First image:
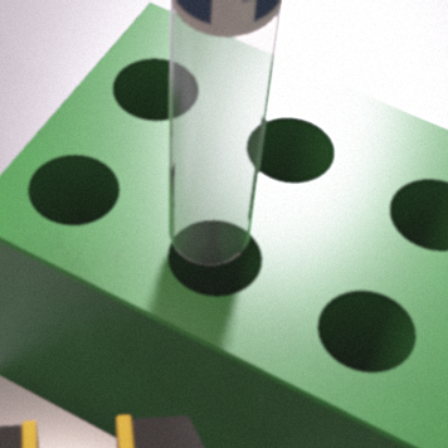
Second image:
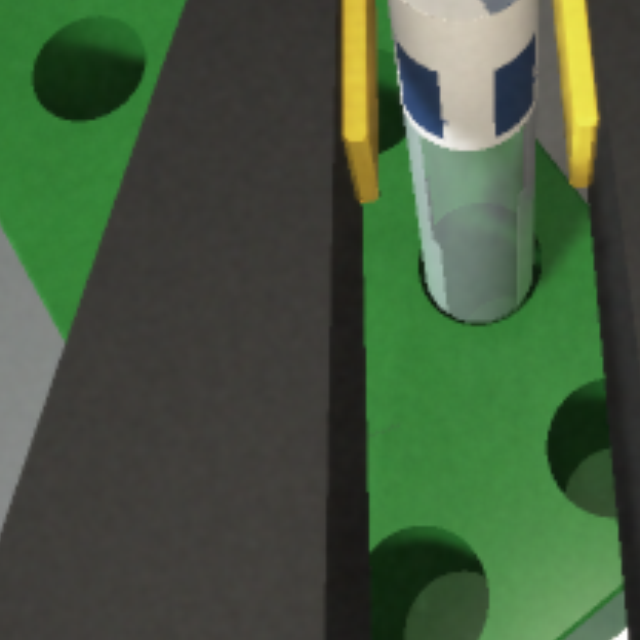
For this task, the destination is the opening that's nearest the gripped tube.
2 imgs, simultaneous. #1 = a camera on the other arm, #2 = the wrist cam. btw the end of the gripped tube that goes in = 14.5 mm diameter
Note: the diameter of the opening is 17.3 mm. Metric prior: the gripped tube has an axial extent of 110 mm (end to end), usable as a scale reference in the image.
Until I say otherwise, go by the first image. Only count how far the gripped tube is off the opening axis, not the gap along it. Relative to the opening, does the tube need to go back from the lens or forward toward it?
Forward toward the lens, 2.0 mm.

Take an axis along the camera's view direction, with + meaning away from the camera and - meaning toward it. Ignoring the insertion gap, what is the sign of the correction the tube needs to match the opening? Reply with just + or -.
-

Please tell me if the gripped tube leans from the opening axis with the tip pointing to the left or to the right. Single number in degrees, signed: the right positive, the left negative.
1

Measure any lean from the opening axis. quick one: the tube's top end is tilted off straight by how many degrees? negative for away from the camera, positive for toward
+6°

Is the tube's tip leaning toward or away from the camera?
It's leaning away from the camera.
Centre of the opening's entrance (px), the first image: (215,257)
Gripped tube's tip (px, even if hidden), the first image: (209,232)
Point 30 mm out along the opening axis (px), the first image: (230,136)
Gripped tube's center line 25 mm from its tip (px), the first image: (215,141)
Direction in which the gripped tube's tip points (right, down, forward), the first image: [0.02, 0.36, 0.93]
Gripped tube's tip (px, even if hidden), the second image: (479,271)
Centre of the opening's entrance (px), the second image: (480,262)
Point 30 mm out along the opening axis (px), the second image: (457,190)
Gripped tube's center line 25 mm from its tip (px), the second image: (475,198)
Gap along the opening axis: 4.3 mm
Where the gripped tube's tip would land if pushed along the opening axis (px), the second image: (482,280)
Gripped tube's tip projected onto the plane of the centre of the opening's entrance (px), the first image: (207,247)
